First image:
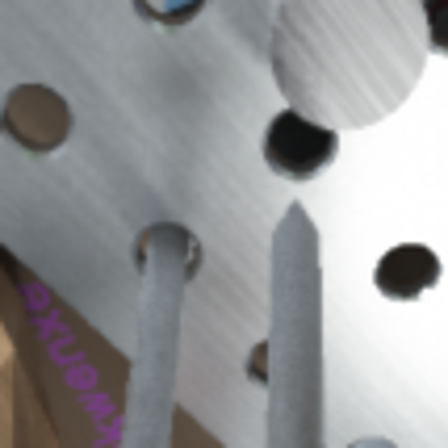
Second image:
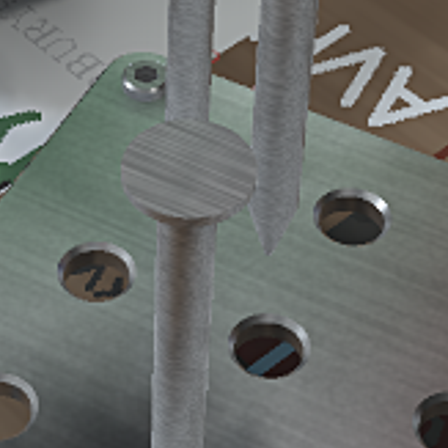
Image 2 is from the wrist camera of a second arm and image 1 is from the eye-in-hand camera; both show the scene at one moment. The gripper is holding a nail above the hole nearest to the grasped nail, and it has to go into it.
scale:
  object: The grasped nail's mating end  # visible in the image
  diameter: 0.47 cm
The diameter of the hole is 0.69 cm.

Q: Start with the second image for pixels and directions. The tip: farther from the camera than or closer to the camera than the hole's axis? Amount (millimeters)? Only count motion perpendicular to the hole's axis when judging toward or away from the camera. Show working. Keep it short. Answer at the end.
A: The second image: tip at (268, 253), hole at (269, 345)
The first image: tip at (296, 202), hole at (300, 144)
Let g be the gap along the axis, d the offset away from the second image's camera, and s the offset to the right in the second image
s ≈ -0.9 mm
In the second image it looks 8.6 mm out along the axis: 0.62 g + 0.79 d = 8.6
In the first image it looks 5.1 mm out along the axis: 0.44 g - 0.78 d + 0.45 s = 5.1
Solving: g = 13.3 mm, d = 0.4 mm
Answer: Farther, 0.4 mm
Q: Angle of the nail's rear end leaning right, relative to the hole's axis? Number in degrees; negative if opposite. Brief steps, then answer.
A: Tip at (268, 253)
30 mm back along its center line: (288, 13)
If it were straight, that would be at (290, 13)
The difference has a component of 2.3 px left
At about 12.37 px/mm, that's 2.3 / 12.37 = 0.2 mm
Its rear end leans asin(0.2 / 30) = 0° that way
Answer: 0
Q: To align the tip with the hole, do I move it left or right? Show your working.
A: Tip at (268, 253), hole at (269, 345)
Gap along the axis ≈ 13.3 mm
Pushed straight in, it lands at (260, 340)
Its miss has a component of 9.3 px left
Scale that way ≈ 10.19 px/mm
Offset = 9.3 / 10.19 = 0.9 mm
Answer: Right
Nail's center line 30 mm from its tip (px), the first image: (295, 389)
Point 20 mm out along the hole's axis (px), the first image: (302, 247)
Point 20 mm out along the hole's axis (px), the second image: (282, 210)
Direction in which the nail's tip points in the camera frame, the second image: [0.05, 0.66, 0.75]
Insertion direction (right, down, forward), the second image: [0.04, 0.66, 0.75]
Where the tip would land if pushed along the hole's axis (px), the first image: (295, 136)
